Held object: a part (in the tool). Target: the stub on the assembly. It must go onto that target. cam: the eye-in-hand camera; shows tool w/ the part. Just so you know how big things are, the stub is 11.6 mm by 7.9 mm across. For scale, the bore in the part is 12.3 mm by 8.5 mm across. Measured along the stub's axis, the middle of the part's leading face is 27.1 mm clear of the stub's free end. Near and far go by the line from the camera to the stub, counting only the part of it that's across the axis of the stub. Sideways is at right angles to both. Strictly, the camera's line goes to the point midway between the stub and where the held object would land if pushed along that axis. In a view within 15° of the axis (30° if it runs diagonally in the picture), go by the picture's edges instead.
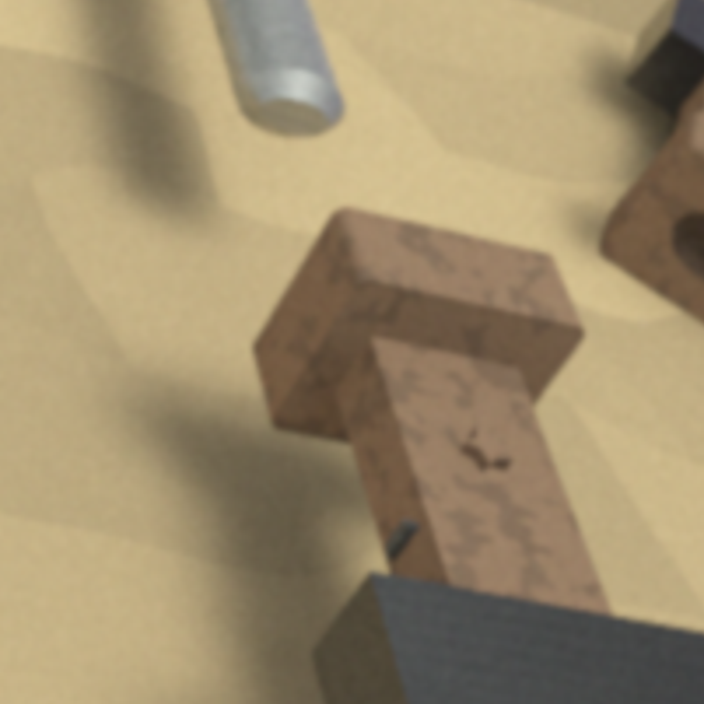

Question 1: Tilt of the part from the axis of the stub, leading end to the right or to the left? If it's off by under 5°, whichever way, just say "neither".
neither
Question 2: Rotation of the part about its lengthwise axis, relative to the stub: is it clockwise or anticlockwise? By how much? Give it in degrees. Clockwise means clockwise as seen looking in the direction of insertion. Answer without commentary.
5.7° anticlockwise
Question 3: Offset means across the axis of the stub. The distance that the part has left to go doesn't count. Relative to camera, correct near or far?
Near
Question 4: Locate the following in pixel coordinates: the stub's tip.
(295,116)
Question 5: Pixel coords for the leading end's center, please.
(400,303)
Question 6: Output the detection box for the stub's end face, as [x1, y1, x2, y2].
[260, 97, 329, 135]
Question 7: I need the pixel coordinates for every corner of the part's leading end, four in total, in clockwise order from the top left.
(336,201), (559,253), (458,396), (245,351)
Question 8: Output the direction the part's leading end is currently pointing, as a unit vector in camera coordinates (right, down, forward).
[-0.07, -0.69, 0.72]
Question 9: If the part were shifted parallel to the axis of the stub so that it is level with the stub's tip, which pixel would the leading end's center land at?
(336,115)
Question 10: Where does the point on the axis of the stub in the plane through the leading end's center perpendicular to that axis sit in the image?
(355,304)
